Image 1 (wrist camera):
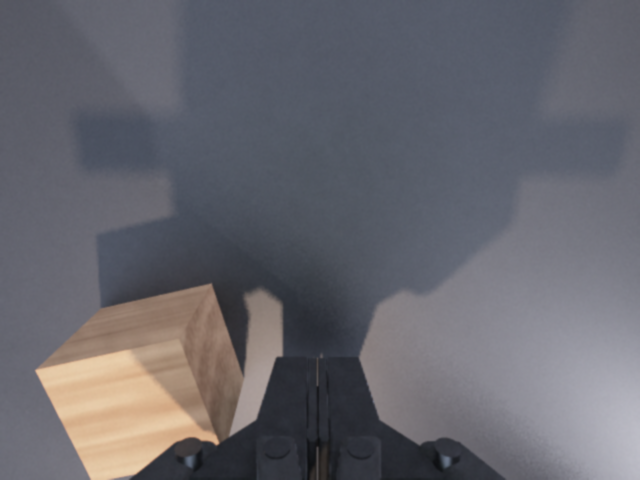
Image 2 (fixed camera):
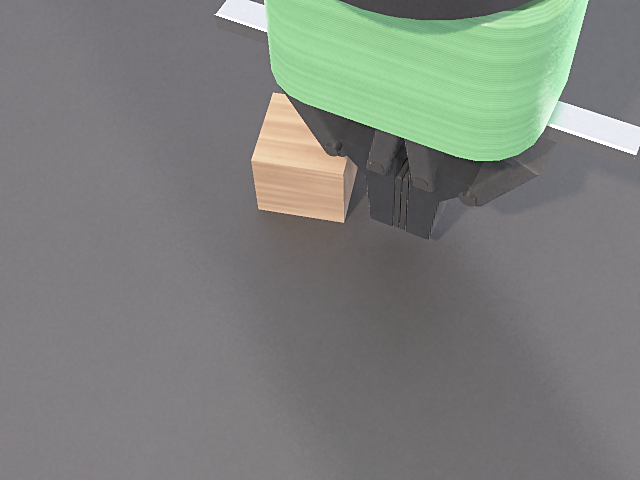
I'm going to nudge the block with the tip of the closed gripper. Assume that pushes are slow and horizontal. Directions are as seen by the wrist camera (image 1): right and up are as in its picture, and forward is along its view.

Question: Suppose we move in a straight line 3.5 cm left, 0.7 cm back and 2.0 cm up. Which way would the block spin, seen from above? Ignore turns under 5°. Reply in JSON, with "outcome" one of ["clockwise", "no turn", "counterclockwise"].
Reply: {"outcome": "counterclockwise"}
